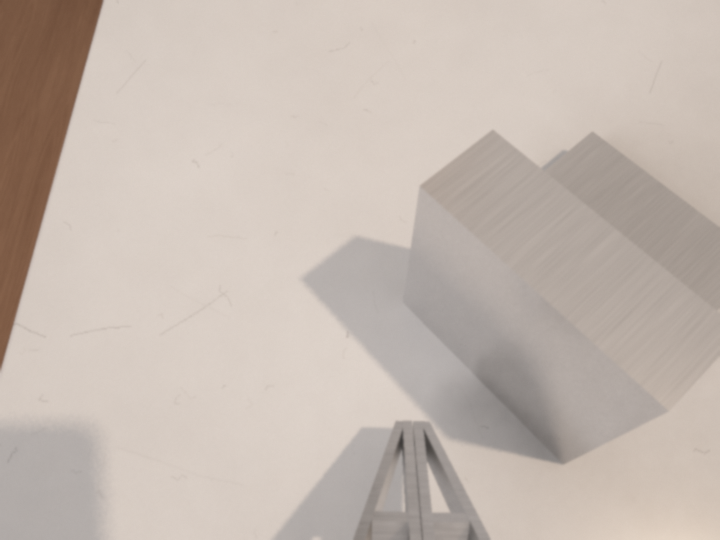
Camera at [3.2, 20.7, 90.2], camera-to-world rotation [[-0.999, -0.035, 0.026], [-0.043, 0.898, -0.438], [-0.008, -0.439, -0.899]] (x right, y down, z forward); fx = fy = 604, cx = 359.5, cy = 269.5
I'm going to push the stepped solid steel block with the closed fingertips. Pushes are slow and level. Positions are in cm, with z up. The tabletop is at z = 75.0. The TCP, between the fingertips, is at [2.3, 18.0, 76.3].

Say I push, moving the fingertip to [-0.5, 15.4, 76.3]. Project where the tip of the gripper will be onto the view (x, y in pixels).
[527, 328]

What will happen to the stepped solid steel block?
It slides along with almost no turn.

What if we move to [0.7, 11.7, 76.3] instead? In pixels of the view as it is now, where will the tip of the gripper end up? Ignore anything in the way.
[473, 199]

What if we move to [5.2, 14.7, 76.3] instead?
[296, 293]

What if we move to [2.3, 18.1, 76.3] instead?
[411, 434]

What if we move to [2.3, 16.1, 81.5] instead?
[434, 250]

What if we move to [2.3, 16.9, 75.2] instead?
[409, 393]
